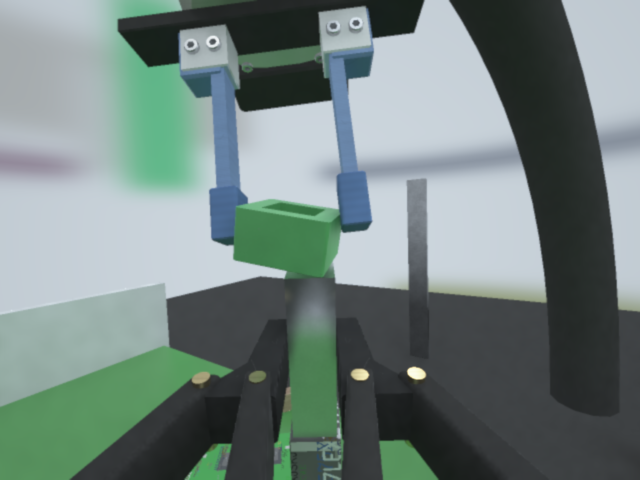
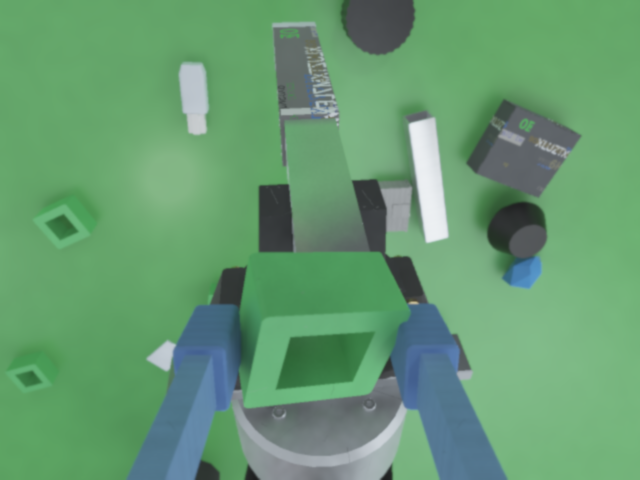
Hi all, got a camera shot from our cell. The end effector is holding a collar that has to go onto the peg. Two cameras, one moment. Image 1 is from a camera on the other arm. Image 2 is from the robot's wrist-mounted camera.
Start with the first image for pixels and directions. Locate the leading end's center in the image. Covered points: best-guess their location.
(290, 256)
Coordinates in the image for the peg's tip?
(310, 269)
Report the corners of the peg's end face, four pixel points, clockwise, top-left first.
(289, 262), (333, 261), (335, 277), (284, 278)
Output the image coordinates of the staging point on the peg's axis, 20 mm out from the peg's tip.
(308, 214)
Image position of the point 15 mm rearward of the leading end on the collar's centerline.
(294, 214)
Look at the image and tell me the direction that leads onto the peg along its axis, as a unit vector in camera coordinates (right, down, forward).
[0.02, 0.97, 0.24]
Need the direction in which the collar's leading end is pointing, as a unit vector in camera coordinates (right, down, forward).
[-0.13, 0.96, 0.25]
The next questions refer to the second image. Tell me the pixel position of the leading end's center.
(305, 299)
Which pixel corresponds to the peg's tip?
(332, 280)
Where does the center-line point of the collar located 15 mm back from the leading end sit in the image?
(321, 352)
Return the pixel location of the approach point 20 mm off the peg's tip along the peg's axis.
(343, 349)
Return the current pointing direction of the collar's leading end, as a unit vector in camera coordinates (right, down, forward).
[-0.25, -0.65, 0.72]
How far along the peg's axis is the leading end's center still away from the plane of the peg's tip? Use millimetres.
5.3 mm
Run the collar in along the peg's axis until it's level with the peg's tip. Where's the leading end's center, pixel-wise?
(303, 282)
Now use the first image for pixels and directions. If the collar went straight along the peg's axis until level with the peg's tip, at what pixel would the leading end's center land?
(291, 270)
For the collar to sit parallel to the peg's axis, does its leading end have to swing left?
no
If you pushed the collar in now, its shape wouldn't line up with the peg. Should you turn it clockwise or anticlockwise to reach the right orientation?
Turn it anticlockwise.
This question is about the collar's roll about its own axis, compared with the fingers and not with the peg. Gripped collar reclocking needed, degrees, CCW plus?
+12.7°
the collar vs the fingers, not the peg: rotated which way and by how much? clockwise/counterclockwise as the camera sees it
clockwise, 12.7°
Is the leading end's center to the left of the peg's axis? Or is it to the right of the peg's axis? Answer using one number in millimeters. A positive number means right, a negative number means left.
-6.9
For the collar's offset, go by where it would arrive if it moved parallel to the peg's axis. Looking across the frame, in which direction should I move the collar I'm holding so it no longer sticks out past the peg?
To the right.
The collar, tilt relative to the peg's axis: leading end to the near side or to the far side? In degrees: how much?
far side, 1.2 deg
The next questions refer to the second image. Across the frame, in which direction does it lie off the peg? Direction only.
left
